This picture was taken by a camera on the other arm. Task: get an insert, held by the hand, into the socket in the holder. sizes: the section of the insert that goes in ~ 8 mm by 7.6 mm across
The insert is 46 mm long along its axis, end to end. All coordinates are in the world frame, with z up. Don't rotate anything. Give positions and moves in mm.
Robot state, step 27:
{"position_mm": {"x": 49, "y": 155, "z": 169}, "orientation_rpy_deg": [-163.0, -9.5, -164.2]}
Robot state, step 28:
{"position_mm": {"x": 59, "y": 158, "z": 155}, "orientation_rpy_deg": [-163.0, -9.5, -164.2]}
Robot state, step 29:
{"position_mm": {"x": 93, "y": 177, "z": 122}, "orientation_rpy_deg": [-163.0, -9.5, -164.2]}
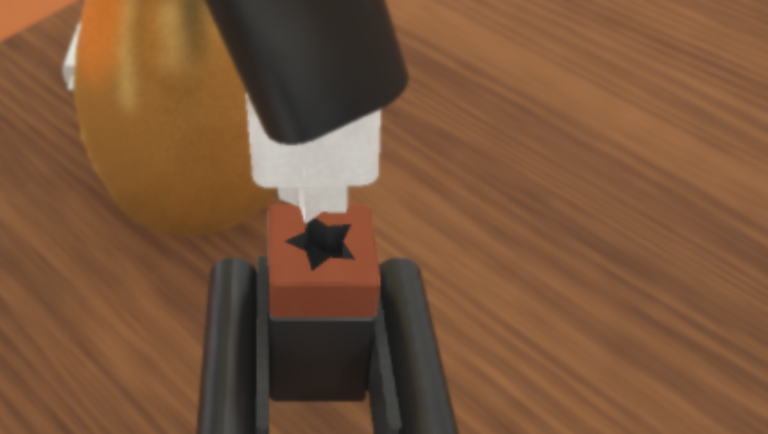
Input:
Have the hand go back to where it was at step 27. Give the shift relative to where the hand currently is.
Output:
{"x": -44, "y": -22, "z": 47}
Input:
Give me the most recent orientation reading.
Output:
[-163.0, -9.5, -164.2]
